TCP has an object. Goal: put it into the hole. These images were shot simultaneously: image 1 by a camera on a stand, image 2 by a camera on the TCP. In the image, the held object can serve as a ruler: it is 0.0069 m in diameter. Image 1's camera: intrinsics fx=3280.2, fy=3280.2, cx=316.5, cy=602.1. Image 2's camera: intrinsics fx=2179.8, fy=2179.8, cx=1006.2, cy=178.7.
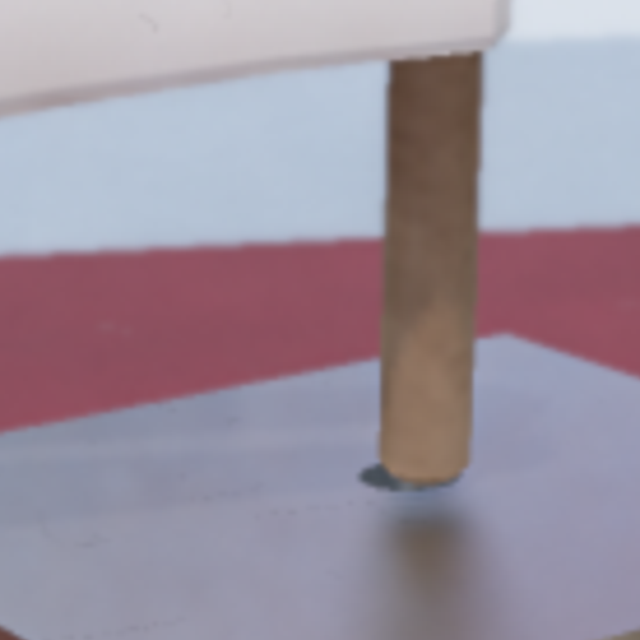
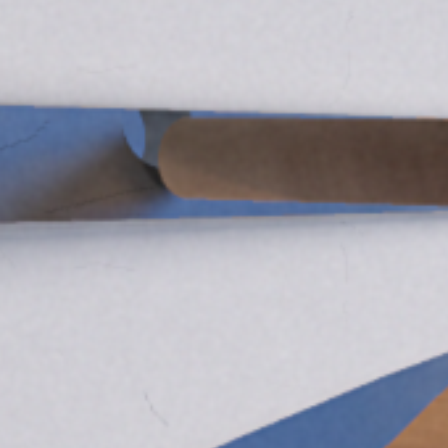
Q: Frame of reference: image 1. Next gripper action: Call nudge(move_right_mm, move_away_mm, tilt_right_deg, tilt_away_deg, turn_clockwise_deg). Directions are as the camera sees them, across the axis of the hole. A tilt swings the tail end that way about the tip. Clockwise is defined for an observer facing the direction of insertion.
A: nudge(-1.1, 3.2, -2, 9, 0)
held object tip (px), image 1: (424, 469)
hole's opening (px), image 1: (409, 475)
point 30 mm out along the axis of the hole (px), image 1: (403, 82)
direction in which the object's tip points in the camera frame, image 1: [-0.01, 0.88, 0.48]
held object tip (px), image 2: (180, 157)
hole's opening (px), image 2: (157, 121)
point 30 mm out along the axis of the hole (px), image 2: (441, 62)
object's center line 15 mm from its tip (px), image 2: (322, 160)
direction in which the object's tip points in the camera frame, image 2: [-0.92, -0.02, 0.40]
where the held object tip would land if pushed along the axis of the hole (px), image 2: (167, 160)
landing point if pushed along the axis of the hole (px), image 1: (424, 487)
